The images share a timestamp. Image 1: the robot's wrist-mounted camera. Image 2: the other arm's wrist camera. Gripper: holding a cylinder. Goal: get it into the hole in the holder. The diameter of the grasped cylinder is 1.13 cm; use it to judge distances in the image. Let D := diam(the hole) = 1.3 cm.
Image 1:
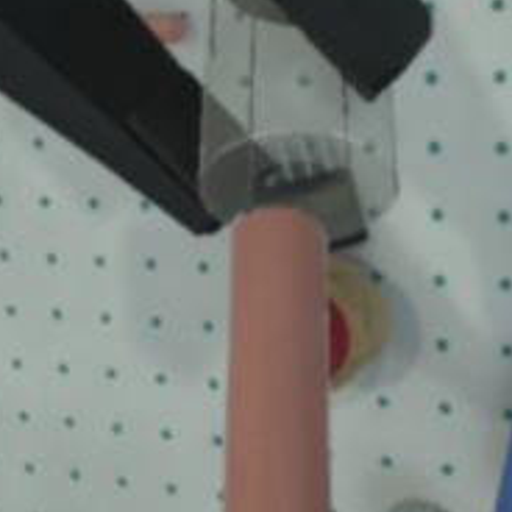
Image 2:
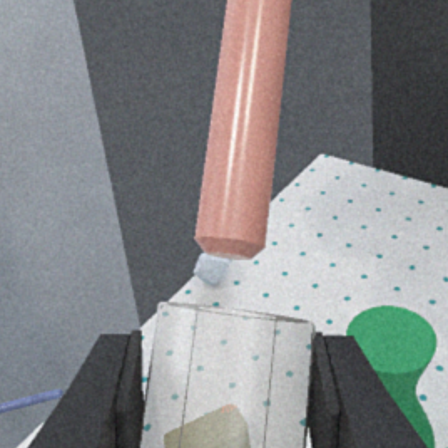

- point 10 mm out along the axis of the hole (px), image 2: x=244, y=250
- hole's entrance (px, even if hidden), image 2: x=236, y=312

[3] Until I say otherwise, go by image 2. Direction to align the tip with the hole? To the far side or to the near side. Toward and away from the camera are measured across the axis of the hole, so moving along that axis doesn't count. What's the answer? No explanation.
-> far side
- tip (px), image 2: x=228, y=256
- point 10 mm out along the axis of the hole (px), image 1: x=299, y=258
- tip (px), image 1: x=278, y=221
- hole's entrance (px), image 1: x=298, y=191
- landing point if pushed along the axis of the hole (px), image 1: x=279, y=167
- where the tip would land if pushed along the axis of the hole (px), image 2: x=222, y=309
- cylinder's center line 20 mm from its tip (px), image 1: x=277, y=371
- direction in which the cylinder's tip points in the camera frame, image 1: [0.00, -0.83, 0.56]

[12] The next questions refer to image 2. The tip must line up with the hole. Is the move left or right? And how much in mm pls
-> 2 mm right

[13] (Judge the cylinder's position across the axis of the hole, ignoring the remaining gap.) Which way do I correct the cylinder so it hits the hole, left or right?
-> right
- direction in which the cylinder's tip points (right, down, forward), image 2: [-0.13, 0.93, -0.33]
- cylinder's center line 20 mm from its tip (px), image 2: x=243, y=134
